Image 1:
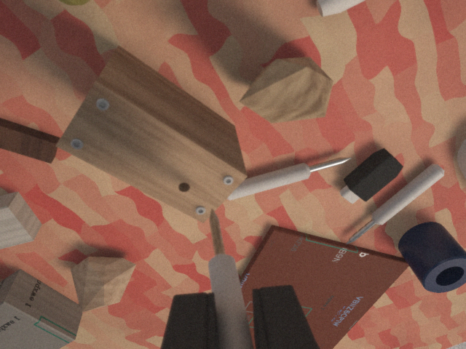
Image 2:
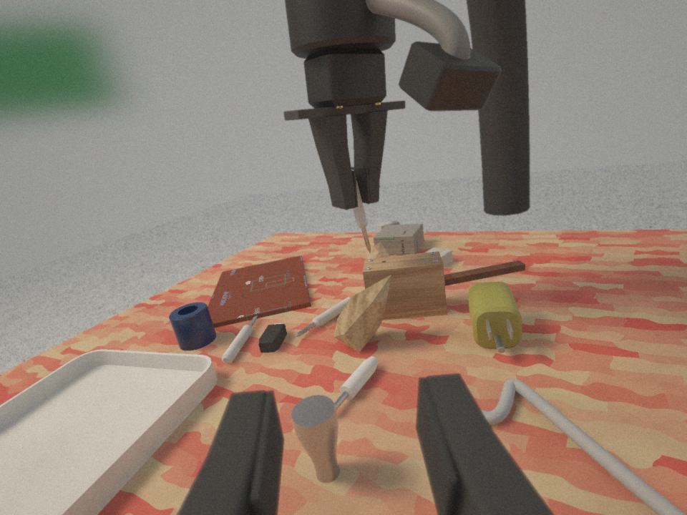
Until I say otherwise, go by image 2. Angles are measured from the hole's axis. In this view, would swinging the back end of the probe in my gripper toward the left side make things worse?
Yes
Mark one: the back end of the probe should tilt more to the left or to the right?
right
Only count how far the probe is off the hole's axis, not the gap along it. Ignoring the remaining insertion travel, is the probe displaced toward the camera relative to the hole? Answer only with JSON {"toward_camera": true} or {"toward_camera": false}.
{"toward_camera": true}
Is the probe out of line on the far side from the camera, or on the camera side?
On the camera side, 2.5 mm.
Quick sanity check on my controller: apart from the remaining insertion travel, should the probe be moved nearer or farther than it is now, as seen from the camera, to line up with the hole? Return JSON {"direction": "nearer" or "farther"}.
{"direction": "farther"}
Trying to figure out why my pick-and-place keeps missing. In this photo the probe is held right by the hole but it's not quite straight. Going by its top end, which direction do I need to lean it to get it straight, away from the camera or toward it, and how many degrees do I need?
Toward the camera, 3°
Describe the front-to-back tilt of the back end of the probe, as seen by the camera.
Leaning away from the camera
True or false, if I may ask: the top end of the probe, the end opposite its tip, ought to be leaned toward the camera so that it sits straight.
True
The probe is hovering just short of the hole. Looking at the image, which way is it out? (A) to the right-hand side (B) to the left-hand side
B
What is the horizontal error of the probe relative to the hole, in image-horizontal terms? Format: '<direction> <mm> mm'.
left 10.8 mm
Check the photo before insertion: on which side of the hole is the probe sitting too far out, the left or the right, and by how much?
The left, 10.8 mm
